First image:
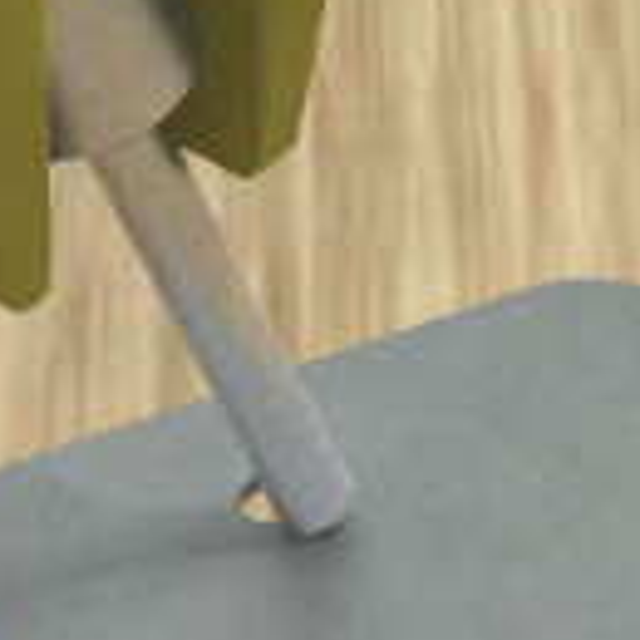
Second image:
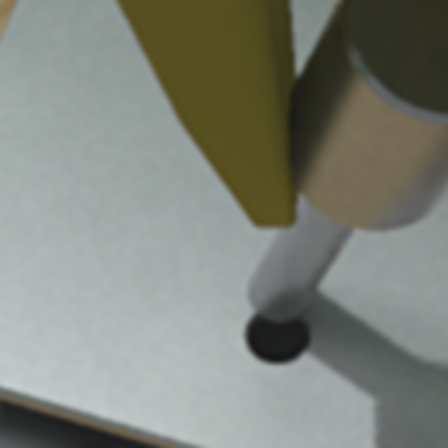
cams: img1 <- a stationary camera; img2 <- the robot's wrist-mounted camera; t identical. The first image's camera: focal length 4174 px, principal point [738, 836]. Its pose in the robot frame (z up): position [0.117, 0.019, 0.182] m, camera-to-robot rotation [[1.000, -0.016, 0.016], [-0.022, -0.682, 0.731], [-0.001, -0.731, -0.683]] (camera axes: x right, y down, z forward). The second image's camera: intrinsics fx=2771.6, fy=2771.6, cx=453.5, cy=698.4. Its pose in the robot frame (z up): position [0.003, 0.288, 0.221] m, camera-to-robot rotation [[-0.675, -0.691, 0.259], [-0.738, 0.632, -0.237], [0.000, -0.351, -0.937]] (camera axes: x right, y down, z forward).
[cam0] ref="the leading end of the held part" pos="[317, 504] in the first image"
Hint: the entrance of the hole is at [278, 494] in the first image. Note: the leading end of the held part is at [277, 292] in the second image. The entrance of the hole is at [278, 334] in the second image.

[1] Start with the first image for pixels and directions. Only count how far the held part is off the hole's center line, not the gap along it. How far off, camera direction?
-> 2.5 mm too close to the camera.

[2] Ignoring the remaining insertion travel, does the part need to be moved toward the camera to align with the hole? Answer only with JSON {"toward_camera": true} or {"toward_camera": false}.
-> {"toward_camera": false}

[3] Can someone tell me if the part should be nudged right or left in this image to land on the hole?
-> It should be nudged left.

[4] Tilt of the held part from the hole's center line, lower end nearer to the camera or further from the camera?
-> further

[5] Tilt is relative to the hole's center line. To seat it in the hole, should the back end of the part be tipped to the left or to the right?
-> right

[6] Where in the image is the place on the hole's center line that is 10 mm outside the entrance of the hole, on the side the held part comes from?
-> [266, 365]

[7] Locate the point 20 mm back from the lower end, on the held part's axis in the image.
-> [191, 266]

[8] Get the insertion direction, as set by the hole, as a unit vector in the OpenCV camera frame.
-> [0.00, 0.73, 0.68]

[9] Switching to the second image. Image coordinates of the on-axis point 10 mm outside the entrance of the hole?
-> [270, 274]

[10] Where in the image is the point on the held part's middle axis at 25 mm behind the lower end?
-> [342, 186]

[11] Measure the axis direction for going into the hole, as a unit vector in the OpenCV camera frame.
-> [0.00, 0.35, 0.94]

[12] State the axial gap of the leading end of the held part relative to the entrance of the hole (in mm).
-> 0.9

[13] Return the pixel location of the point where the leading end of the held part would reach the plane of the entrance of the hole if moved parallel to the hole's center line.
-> [278, 297]

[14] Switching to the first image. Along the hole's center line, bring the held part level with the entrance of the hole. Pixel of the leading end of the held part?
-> [318, 516]
